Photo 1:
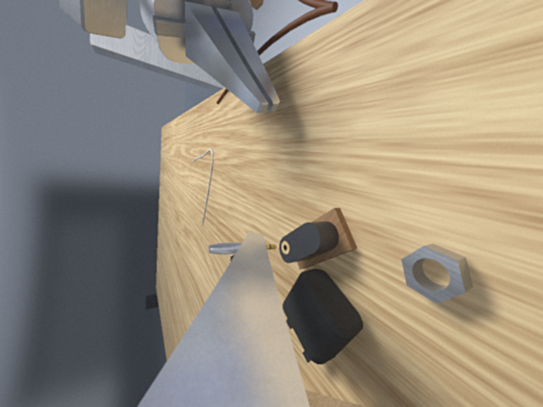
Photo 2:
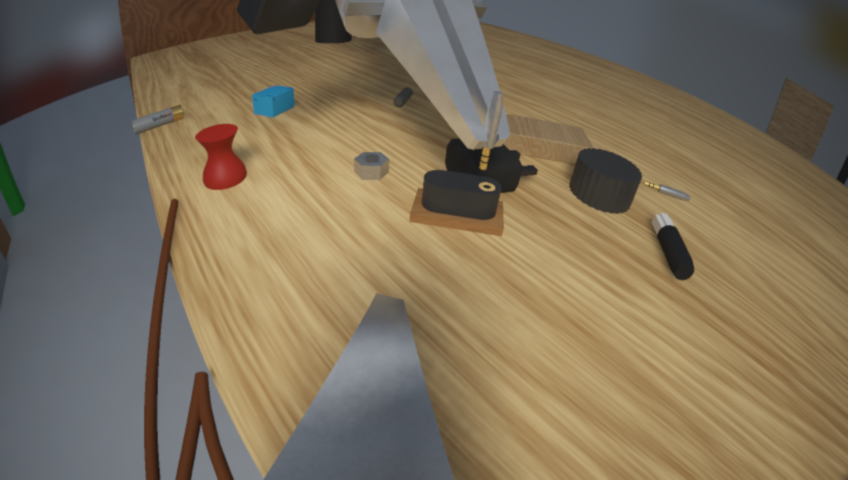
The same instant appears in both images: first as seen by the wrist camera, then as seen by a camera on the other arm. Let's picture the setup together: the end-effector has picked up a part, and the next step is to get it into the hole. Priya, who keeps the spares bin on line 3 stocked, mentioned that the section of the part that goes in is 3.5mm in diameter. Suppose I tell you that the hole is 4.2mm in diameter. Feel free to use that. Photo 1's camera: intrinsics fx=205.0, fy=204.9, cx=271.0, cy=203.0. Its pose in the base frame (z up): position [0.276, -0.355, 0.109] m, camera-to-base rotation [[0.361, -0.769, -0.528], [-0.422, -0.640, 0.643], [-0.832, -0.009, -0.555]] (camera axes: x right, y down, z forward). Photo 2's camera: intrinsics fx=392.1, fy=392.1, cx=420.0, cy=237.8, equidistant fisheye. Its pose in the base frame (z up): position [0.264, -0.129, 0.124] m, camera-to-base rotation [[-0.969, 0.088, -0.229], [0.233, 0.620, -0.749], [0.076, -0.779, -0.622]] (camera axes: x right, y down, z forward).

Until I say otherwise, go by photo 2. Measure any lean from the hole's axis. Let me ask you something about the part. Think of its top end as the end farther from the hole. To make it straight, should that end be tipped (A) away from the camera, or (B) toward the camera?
A

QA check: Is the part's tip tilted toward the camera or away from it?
The tip is tilted 5° away from the camera.
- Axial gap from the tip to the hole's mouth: 10.5 mm
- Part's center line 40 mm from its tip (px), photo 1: [213, 248]
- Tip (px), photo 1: [275, 246]
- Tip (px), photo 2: [482, 168]
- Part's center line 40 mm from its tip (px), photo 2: [497, 96]
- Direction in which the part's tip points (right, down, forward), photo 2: [-0.08, 0.72, 0.69]

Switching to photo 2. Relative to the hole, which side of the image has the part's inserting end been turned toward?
Left

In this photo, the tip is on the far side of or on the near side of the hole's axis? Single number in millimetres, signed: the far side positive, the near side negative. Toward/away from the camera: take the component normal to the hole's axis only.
-0.9
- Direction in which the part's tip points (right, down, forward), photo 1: [0.86, 0.07, 0.50]
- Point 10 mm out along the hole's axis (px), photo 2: [490, 170]
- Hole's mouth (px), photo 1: [285, 247]
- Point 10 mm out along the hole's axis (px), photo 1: [273, 249]
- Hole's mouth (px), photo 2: [486, 186]
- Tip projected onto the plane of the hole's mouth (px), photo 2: [479, 186]
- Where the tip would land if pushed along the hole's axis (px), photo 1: [288, 244]
